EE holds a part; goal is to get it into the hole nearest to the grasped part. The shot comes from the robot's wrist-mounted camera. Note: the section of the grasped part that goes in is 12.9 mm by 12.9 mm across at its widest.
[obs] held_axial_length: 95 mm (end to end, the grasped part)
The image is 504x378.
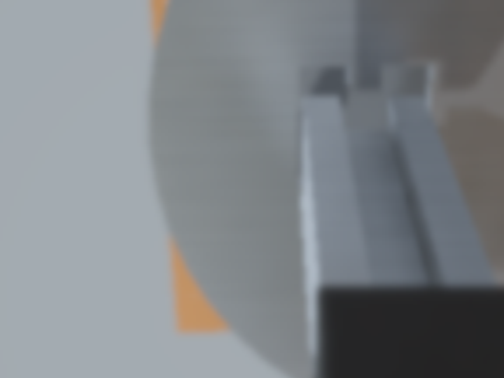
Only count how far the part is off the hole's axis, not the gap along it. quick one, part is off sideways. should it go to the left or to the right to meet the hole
to the right
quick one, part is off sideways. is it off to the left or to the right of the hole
to the left
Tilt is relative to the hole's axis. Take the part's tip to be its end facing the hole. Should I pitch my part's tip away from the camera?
No.
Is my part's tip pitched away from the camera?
Yes.
